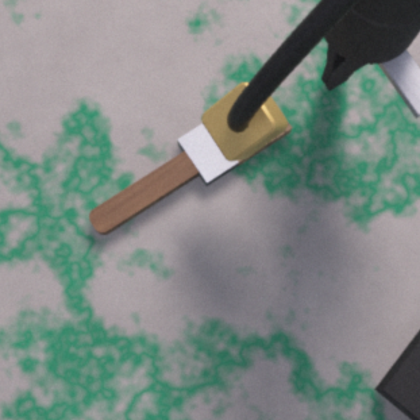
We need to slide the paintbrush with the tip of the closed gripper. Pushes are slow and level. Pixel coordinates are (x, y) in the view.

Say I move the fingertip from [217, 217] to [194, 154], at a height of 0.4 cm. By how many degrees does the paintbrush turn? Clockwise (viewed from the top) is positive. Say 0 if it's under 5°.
0
